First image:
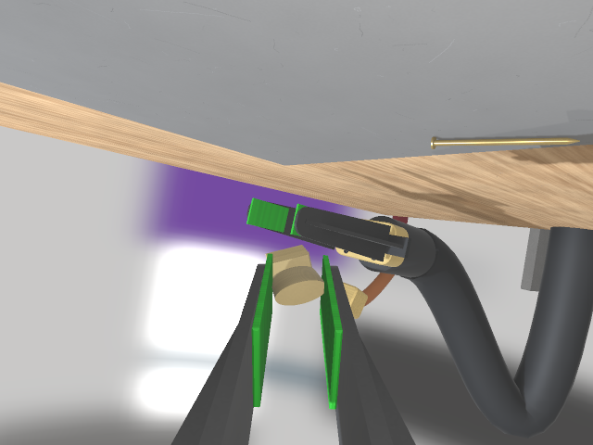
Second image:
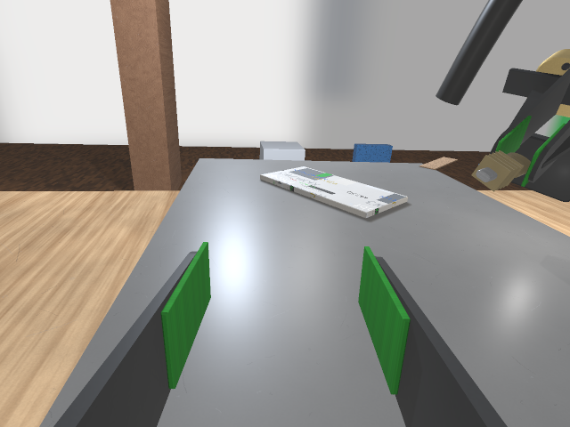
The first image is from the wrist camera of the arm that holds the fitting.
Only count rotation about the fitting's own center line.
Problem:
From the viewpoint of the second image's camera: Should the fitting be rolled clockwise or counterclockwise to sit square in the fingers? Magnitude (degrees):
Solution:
counterclockwise, 14°
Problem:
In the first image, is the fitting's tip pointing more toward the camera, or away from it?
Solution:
away
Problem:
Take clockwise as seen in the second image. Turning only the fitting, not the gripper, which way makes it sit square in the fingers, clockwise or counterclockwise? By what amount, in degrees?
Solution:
counterclockwise, 14°
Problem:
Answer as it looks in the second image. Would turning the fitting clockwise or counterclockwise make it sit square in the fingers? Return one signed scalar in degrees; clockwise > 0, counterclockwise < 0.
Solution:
-14
